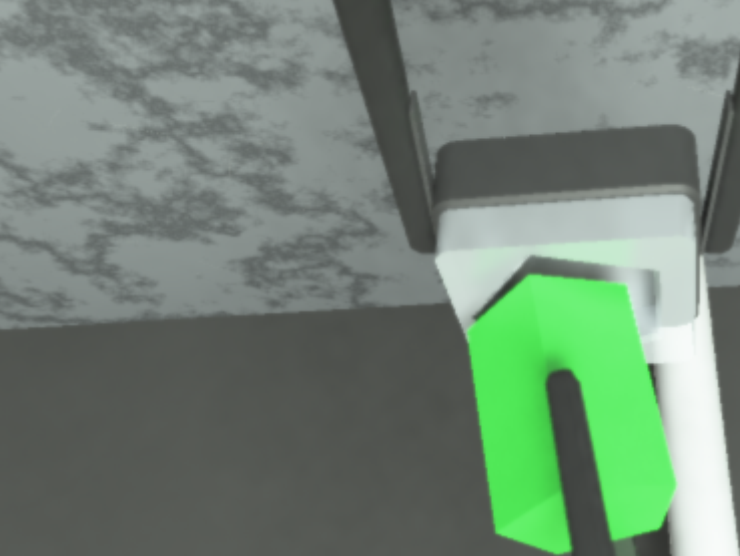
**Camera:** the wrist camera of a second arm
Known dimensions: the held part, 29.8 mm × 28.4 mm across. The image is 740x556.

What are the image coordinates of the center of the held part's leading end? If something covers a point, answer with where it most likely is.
[552, 320]
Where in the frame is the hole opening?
[575, 311]
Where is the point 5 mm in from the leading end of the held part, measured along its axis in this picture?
[557, 343]
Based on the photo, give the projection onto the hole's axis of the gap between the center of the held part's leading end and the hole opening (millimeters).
2.6
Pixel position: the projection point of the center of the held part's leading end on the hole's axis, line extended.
[575, 323]
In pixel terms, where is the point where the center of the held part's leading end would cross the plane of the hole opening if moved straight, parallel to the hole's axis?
[552, 308]
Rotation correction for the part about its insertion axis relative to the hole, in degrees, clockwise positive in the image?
-10
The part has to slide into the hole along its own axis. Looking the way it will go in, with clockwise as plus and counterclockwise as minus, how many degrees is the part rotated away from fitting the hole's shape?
+10°
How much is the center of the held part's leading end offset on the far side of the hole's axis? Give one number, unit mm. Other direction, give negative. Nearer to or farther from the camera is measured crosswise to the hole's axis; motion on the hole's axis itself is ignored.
-0.9
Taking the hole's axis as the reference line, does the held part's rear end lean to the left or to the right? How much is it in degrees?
10° right
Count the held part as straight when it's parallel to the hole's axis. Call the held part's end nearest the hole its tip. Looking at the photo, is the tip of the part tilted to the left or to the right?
To the left.
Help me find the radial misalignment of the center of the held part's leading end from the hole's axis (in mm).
4.3
